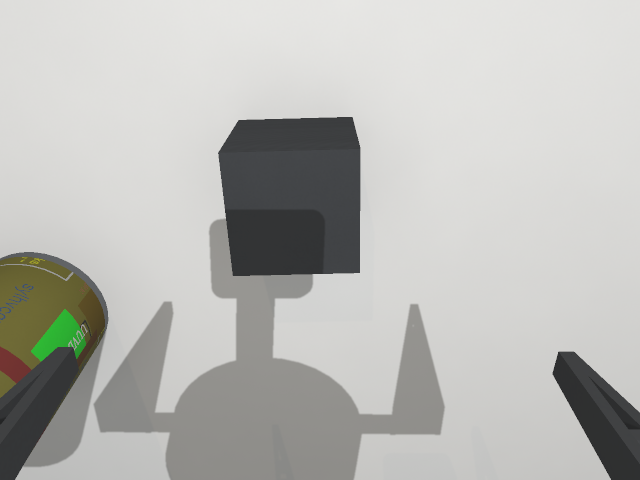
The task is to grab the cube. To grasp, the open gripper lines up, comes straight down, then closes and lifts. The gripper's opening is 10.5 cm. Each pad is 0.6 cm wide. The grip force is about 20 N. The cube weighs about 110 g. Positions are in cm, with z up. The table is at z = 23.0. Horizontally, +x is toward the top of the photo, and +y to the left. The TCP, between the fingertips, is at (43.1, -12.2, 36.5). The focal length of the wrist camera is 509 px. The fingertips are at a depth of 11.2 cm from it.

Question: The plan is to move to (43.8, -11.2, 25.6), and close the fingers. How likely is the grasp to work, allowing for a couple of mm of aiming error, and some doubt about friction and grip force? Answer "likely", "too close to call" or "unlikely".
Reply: likely
